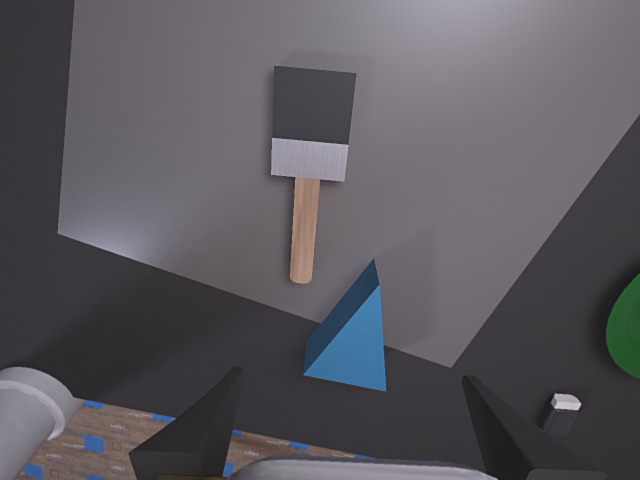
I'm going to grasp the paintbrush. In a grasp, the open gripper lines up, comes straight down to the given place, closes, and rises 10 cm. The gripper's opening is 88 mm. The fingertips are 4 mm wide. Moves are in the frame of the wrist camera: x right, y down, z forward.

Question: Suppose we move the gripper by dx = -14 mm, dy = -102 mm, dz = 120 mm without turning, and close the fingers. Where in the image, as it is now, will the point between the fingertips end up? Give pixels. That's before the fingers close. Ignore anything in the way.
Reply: (318, 175)

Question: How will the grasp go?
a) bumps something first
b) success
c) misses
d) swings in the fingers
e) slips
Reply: b
